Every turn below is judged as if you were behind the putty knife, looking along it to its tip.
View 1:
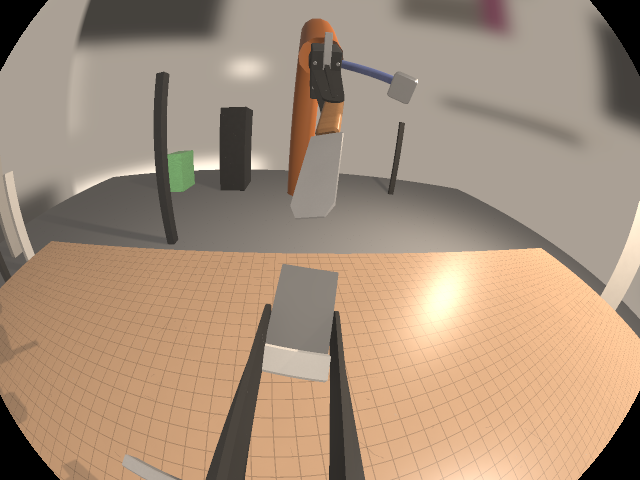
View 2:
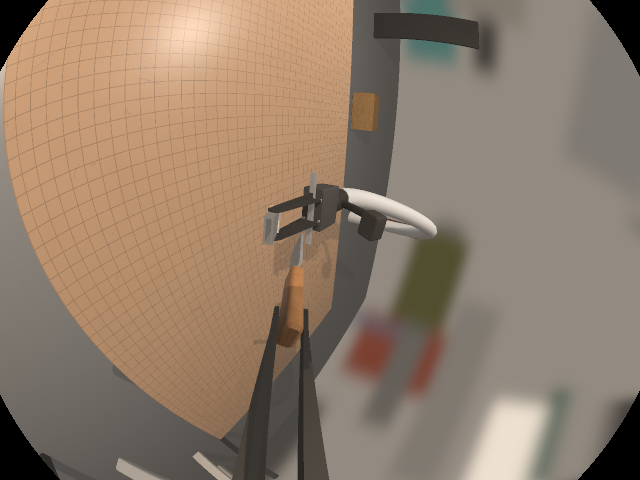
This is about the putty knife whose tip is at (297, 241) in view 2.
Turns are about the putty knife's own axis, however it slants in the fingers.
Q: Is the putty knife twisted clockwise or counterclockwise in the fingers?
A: clockwise

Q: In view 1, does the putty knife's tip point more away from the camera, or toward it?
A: toward

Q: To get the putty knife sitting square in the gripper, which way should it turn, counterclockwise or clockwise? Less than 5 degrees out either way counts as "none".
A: counterclockwise
